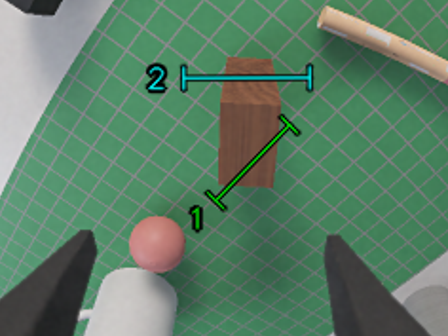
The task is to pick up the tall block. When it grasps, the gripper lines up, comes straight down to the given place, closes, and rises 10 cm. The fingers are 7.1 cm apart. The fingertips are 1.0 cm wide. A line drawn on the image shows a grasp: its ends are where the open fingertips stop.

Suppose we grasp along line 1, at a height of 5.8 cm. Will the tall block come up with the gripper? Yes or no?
No
